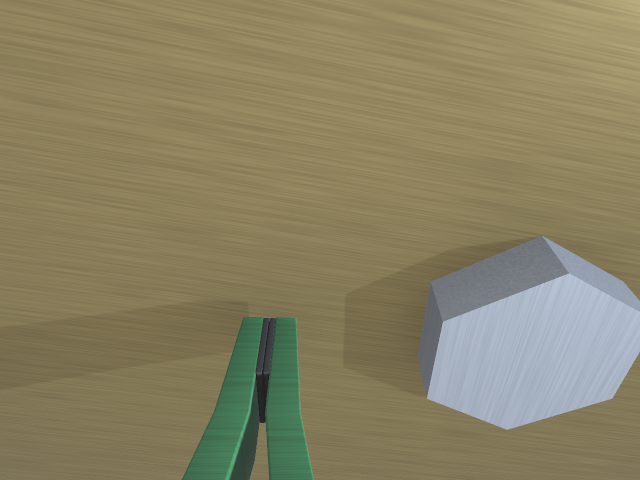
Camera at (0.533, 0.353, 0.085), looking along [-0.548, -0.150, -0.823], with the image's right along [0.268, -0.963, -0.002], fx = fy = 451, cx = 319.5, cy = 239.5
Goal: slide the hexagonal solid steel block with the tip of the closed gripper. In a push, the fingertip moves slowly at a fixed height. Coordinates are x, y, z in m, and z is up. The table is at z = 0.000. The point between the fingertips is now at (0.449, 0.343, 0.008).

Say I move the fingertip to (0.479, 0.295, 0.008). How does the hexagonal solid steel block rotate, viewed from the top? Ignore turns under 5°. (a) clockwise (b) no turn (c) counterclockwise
a

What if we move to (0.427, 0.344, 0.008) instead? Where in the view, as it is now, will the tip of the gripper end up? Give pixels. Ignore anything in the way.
(247, 396)

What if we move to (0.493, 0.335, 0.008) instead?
(357, 200)

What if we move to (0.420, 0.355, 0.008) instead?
(204, 403)
